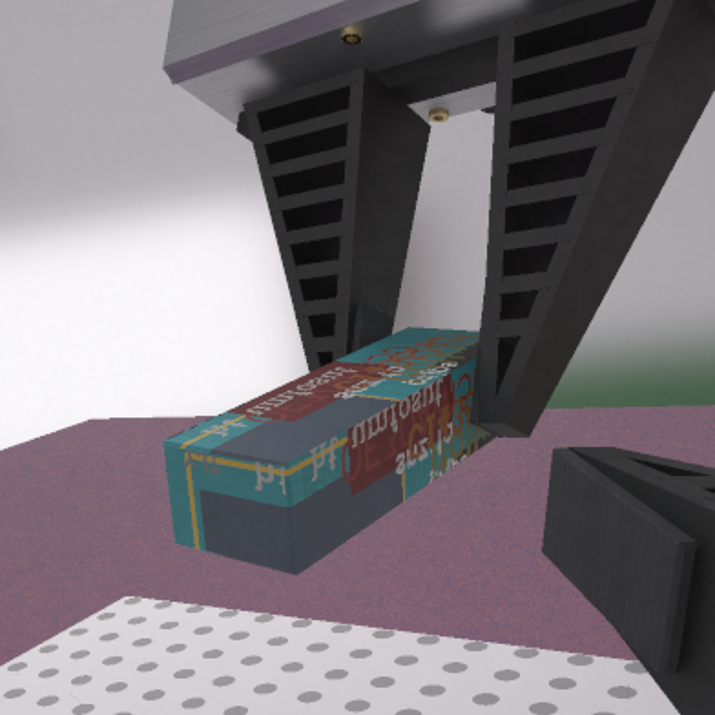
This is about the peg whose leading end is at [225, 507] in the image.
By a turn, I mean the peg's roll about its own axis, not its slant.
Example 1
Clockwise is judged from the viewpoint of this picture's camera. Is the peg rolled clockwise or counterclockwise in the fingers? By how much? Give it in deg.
Clockwise, 8°

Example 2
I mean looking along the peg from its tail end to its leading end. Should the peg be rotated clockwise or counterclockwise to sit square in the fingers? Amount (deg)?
Clockwise, 8°
